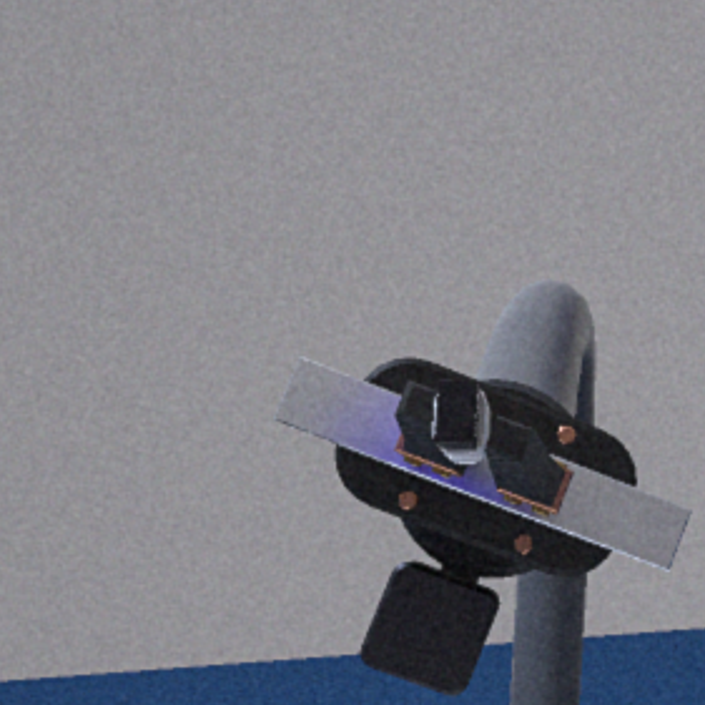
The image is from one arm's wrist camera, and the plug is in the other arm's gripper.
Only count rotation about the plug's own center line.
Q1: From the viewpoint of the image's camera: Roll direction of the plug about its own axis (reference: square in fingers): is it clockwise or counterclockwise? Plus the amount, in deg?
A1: 18° counterclockwise
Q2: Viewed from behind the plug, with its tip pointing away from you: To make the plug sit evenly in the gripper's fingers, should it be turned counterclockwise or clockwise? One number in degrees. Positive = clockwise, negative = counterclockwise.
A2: -18
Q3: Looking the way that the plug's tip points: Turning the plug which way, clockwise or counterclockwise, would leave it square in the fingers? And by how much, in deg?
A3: 18° counterclockwise
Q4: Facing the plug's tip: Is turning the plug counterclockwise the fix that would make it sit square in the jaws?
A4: No
